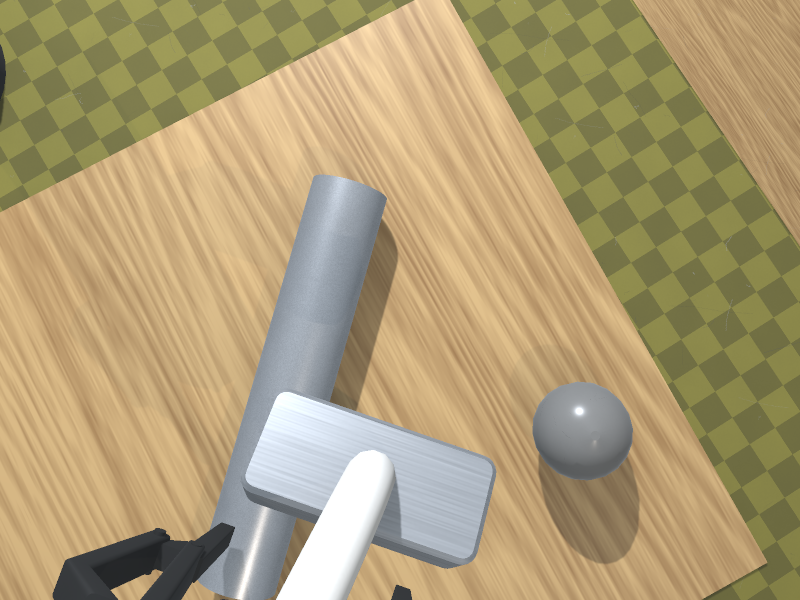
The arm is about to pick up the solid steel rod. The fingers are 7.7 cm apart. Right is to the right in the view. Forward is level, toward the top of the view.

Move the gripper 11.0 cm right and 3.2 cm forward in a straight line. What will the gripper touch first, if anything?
Nothing
